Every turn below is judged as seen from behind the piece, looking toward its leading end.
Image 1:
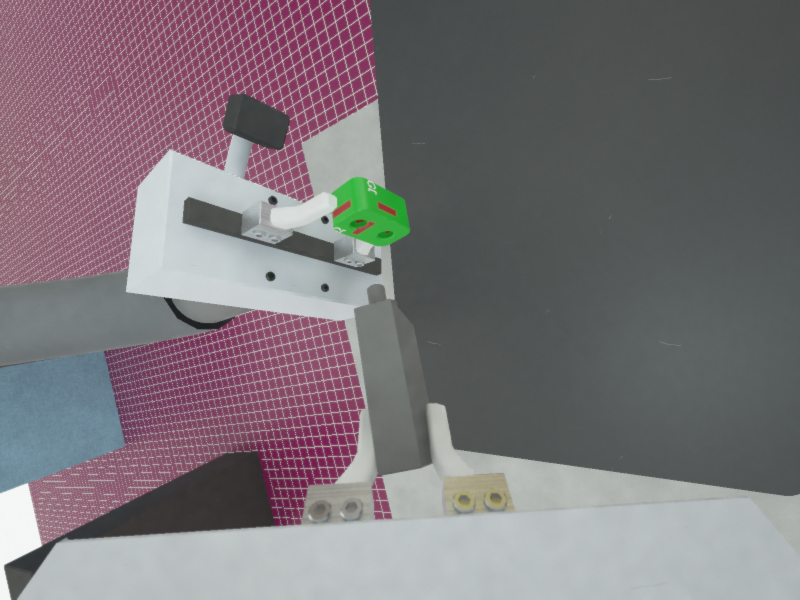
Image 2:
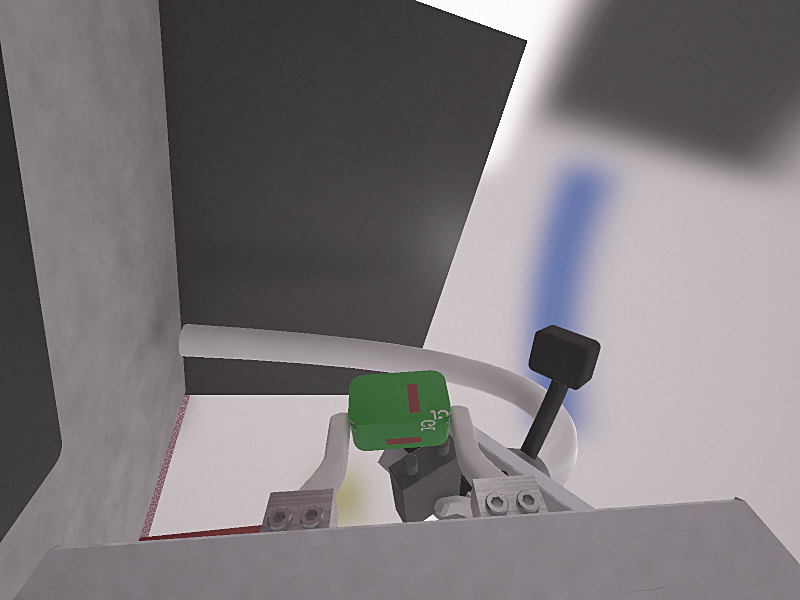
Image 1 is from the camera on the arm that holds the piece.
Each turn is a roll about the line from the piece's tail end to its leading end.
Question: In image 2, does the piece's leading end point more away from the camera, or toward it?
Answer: toward
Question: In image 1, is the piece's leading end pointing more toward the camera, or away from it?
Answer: away
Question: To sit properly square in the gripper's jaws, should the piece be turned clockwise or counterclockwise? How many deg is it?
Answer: clockwise, 14.4°
